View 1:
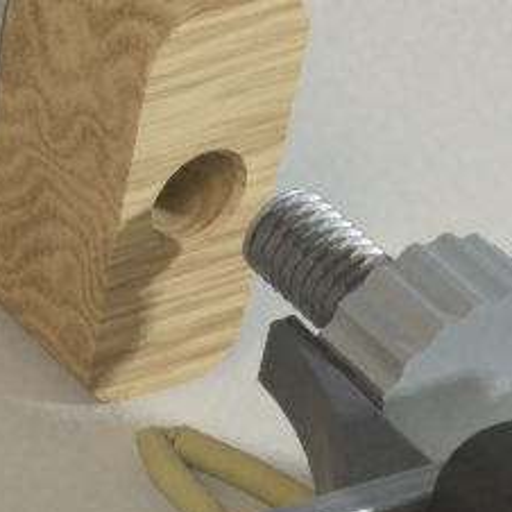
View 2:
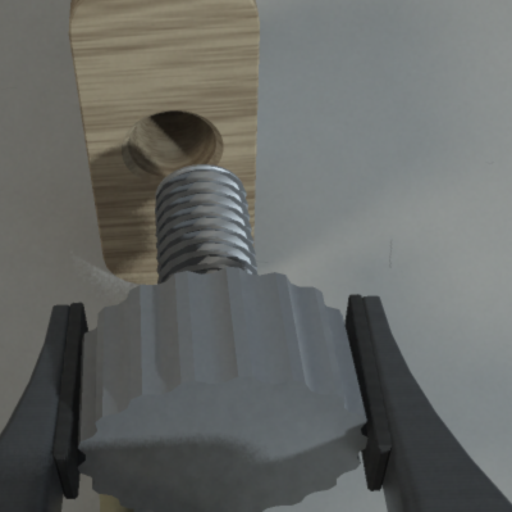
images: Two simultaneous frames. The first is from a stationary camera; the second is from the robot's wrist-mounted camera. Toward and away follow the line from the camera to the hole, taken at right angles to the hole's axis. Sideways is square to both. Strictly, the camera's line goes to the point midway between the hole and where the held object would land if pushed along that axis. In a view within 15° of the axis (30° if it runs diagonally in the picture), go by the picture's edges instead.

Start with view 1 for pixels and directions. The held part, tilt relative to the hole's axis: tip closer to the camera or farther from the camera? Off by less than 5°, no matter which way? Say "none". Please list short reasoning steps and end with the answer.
If it were straight, the held part would be seen about 53° from end-on
It's seen about 54° from end-on
Its back end leans 54 - 53 = 1° farther from the camera, so its tip points closer to the camera
Final answer: none
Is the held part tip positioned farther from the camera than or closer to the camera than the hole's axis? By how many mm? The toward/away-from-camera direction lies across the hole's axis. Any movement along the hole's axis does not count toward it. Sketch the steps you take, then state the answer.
View 1: tip at (280, 227), hole at (198, 200)
View 2: tip at (199, 194), hole at (172, 149)
Let g be the gap along the axis, d the offset away from view 1's camera, and s the offset downward in view 1
s ≈ -5.2 mm
In view 1 it looks 12.6 mm out along the axis: 0.79 g + 0.62 d = 12.6
In view 2 it looks 4.2 mm across the axis (right is positive): 0.73 d - 0.68 s = 4.2
Solving: g = 15.2 mm, d = 0.9 mm
Final answer: Farther, 0.9 mm
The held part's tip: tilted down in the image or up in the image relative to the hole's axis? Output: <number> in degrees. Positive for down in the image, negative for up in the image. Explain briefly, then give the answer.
Tip at (280, 227)
30 mm back along its center line: (398, 333)
If it were straight, that would be at (399, 329)
The difference has a component of 3.7 px down in the image
At about 6.72 px/mm, that's 3.7 / 6.72 = 0.6 mm
Its back end leans asin(0.6 / 30) = 1° that way, so its tip points up in the image
Final answer: -1
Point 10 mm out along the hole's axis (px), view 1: (235, 232)
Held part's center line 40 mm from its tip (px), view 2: (219, 407)
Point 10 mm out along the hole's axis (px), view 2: (174, 187)
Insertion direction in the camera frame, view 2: [-0.06, -0.66, 0.75]
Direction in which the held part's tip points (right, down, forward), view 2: [-0.06, -0.68, 0.73]
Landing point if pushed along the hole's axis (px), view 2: (194, 135)
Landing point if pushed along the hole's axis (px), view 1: (223, 178)
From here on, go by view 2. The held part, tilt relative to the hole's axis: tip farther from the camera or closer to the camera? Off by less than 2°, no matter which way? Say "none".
none
